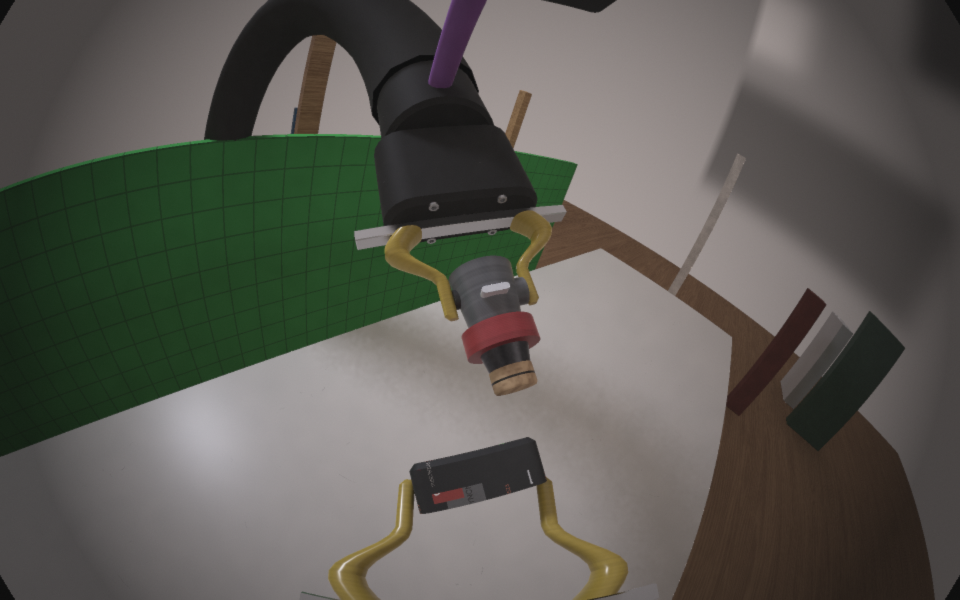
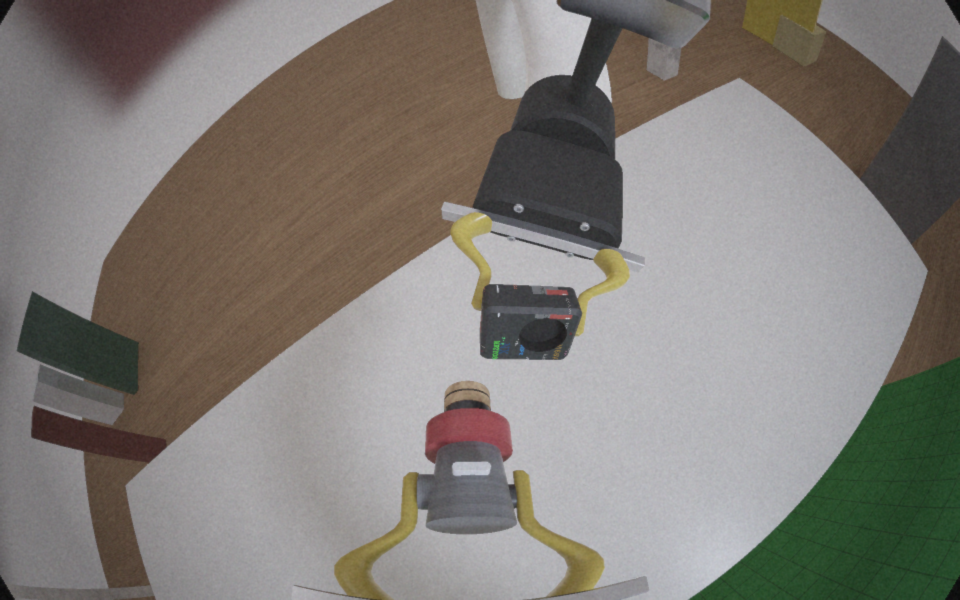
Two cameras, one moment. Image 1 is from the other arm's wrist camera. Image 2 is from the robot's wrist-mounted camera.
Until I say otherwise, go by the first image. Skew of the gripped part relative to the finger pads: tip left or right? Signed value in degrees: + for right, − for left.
0
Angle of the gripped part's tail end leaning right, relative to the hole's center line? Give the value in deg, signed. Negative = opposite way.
-1
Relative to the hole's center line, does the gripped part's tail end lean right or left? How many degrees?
Left, 1°
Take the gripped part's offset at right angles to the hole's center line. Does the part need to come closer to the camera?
Yes.
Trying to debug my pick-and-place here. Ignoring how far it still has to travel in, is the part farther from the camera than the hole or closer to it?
Farther
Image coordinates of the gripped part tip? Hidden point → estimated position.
(516, 389)
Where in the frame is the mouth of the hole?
(453, 455)
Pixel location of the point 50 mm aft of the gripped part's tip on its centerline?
(483, 283)
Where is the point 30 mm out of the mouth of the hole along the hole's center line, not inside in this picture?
(434, 374)
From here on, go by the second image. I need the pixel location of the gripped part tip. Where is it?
(467, 393)
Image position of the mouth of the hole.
(543, 335)
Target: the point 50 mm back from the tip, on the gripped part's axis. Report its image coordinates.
(470, 512)
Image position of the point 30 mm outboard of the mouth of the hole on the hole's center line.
(554, 394)
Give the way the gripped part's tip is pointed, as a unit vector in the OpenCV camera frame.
[-0.05, -0.65, 0.76]
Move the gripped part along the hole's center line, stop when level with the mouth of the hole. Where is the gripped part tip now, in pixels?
(467, 356)
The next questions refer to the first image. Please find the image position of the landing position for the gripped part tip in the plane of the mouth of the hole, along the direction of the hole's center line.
(529, 435)
